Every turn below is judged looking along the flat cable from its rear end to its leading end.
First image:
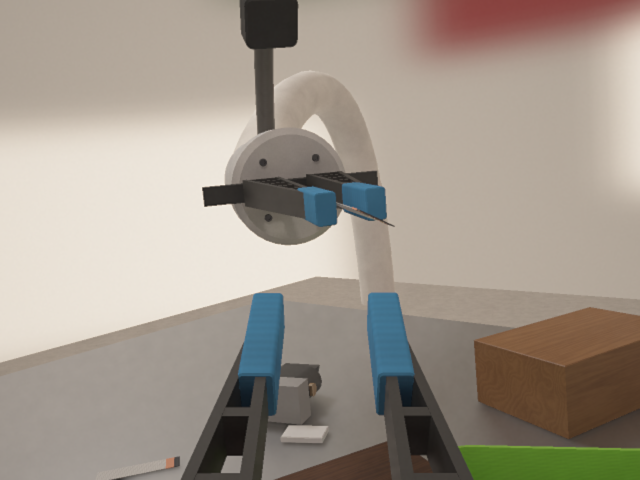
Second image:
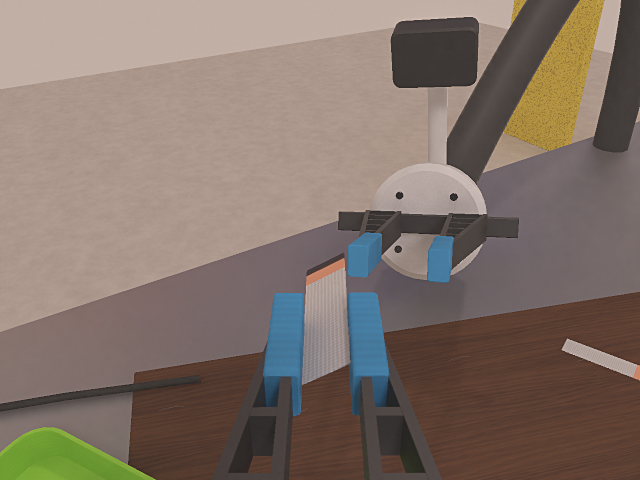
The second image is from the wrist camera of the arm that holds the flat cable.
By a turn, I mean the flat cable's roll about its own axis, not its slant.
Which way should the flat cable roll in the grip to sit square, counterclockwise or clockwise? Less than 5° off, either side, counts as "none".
Clockwise
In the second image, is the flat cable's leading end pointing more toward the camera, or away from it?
Away
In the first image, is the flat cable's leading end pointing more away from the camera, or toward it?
Toward
